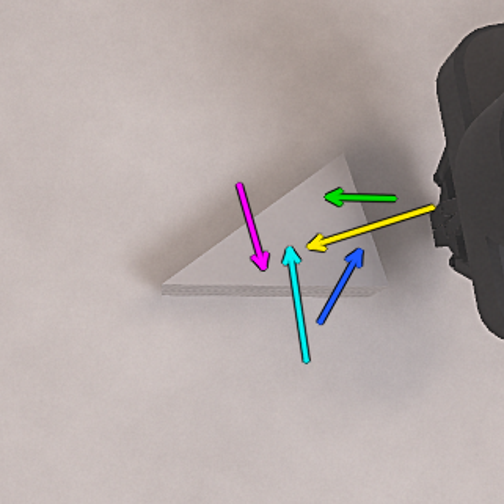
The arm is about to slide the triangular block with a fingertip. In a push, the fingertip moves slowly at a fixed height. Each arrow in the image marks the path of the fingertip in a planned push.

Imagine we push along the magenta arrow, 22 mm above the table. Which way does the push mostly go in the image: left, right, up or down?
down

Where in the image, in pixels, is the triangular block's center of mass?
(291, 248)

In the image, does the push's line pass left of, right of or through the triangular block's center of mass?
Left of it

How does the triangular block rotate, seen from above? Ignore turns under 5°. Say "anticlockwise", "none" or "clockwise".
anticlockwise
